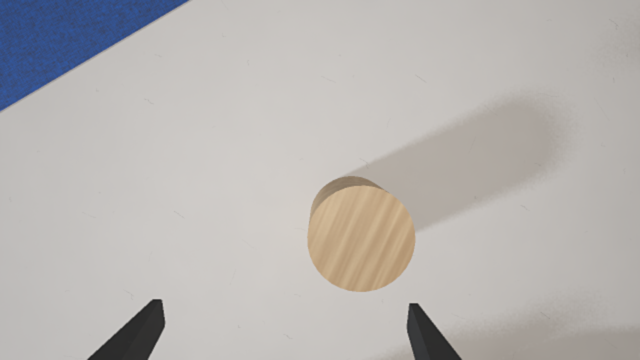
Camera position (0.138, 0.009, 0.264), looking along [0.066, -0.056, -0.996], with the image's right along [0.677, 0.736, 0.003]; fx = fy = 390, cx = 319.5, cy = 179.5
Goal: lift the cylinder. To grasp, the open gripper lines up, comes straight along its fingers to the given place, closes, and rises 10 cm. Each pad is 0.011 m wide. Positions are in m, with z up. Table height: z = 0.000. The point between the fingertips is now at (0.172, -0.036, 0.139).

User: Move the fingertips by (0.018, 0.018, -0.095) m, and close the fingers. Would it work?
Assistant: Yes
